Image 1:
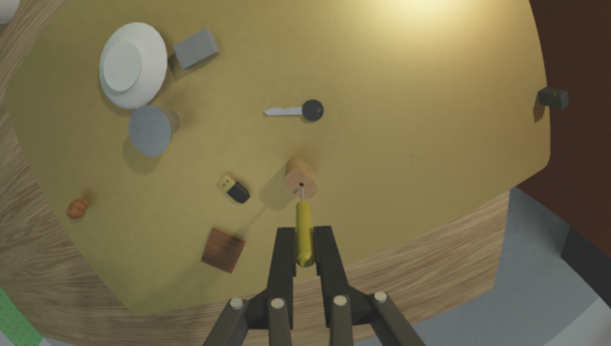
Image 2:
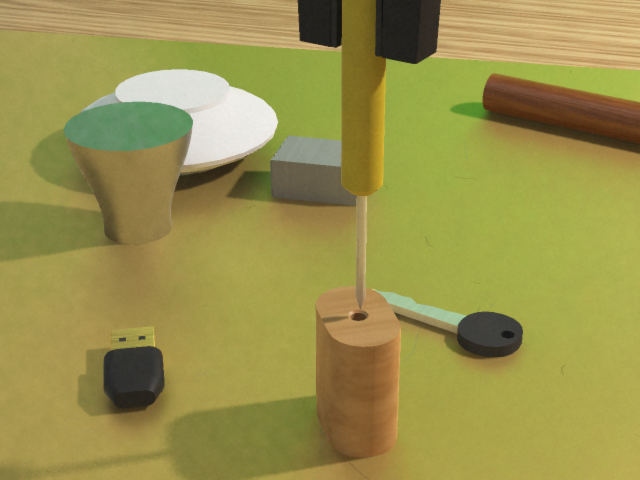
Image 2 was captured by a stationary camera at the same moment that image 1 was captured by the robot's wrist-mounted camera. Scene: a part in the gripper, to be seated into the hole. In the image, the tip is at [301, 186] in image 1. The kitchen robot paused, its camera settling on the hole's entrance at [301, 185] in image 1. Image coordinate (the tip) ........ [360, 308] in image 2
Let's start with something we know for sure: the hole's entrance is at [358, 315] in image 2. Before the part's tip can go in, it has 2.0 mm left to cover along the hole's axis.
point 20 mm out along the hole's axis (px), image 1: [301, 196]
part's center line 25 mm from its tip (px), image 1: [302, 201]
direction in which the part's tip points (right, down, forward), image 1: [-0.04, -0.37, 0.93]
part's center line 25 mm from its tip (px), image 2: [361, 216]
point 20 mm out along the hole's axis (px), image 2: [359, 242]
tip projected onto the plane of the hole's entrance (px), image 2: [360, 315]
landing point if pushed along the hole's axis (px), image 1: [301, 185]
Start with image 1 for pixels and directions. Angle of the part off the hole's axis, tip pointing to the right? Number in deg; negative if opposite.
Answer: 0
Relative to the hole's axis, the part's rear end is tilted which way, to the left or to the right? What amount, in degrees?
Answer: 0°
